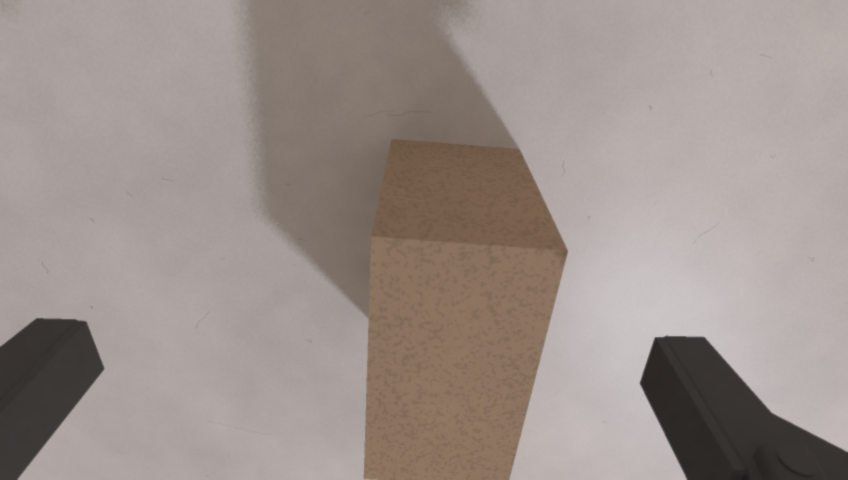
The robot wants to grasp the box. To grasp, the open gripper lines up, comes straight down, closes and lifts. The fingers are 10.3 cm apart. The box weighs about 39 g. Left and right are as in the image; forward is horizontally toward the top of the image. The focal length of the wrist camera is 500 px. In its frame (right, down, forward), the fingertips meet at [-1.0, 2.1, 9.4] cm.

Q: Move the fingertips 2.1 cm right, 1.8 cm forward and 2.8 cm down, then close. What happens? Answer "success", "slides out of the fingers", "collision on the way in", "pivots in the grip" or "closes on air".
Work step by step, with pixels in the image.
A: Open fingertips: [241, 193] and [712, 207]
Their height above the table: 4.0 cm
Way in: clear.
The fingers overlap it by 1.8 cm from their tips.
Width at the pads: 3.7 cm
Once gripped, the pads press on it head-on.
Weight: about 39 g
Center of mass: [446, 303], 3.5 cm horizontally from the middle of where it's gripped
The pads can hold that.
Answer: success

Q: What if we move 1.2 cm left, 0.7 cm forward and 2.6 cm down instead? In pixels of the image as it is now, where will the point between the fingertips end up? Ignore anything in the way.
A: [327, 248]

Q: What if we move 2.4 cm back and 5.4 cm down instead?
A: [393, 291]
